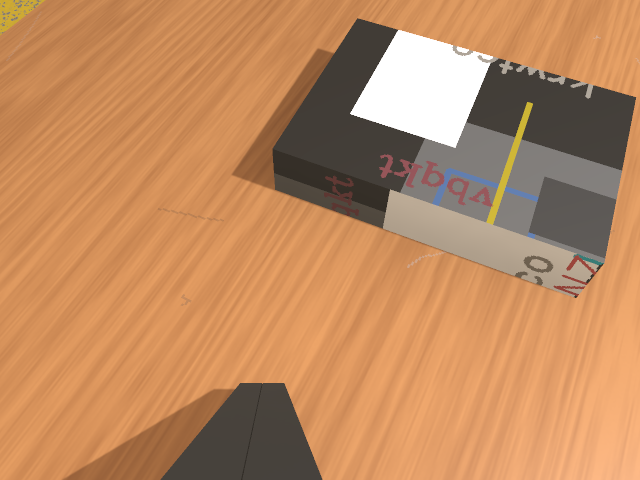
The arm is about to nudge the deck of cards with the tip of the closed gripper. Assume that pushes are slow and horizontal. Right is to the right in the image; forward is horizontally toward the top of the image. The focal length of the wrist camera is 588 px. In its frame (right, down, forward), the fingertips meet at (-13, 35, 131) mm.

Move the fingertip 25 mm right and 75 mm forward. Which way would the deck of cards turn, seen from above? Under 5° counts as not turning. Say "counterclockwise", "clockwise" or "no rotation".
clockwise

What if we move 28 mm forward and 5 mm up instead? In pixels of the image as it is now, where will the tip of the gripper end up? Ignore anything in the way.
(267, 279)
